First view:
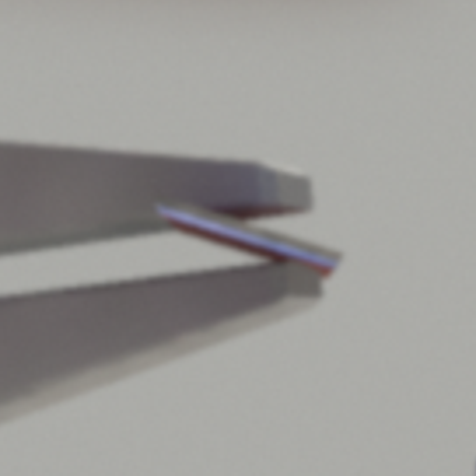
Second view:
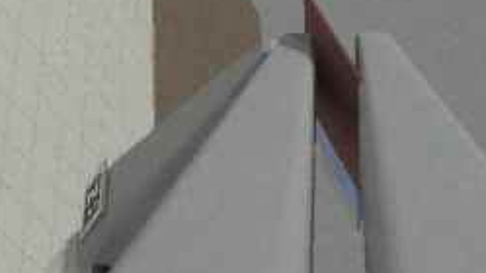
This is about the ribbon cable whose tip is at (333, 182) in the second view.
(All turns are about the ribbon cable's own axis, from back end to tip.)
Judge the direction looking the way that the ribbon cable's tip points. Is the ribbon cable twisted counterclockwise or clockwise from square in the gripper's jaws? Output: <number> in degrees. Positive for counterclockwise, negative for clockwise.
23.3
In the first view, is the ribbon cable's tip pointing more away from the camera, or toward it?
toward
